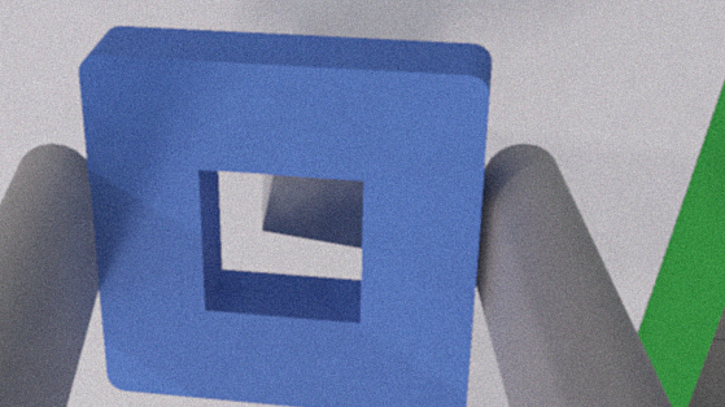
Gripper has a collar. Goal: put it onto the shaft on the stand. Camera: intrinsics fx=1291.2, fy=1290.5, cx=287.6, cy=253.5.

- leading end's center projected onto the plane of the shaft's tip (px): (293, 180)
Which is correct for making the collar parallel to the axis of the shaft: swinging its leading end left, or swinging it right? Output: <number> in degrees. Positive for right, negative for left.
-11
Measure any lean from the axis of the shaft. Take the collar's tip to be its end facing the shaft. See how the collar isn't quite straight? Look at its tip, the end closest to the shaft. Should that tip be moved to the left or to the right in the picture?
Left
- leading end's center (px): (295, 208)
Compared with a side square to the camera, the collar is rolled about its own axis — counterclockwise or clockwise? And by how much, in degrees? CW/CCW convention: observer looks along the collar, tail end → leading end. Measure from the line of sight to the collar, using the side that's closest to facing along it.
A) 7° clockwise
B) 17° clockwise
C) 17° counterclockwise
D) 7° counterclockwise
C
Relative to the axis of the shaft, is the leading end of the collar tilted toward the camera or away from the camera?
toward
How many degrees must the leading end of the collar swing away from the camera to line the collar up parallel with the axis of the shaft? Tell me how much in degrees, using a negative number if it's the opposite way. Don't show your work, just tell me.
5
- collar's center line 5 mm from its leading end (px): (287, 231)
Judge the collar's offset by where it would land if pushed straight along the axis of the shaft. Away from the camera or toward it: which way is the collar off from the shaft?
toward
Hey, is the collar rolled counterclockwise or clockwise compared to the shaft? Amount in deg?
counterclockwise, 11°
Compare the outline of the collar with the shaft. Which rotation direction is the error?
Counterclockwise
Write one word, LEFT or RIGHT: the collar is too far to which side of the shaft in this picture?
LEFT
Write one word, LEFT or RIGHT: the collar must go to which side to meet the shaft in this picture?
RIGHT
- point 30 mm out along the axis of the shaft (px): (347, 308)
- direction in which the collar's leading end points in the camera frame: [0.17, -0.49, 0.86]
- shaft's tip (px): (333, 186)
